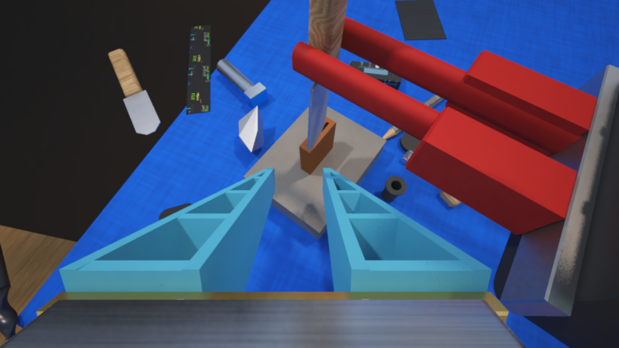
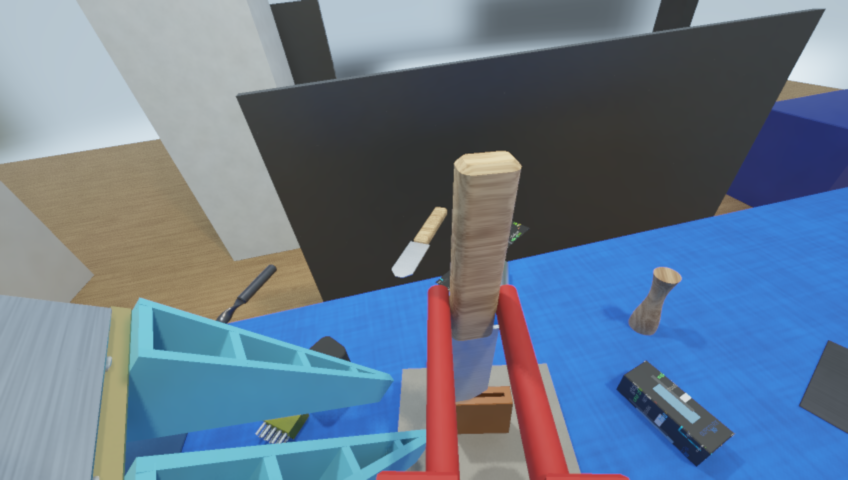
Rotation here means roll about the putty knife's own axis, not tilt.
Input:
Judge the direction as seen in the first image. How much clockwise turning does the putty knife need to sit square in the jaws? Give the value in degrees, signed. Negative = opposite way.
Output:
+11
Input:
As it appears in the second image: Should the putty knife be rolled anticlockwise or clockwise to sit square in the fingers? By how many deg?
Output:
11 degrees clockwise
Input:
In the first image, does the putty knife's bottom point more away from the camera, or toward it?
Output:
away
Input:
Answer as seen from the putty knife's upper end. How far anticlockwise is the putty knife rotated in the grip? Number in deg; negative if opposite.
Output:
+11
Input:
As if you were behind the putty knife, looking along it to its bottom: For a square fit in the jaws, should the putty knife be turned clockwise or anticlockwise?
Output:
clockwise
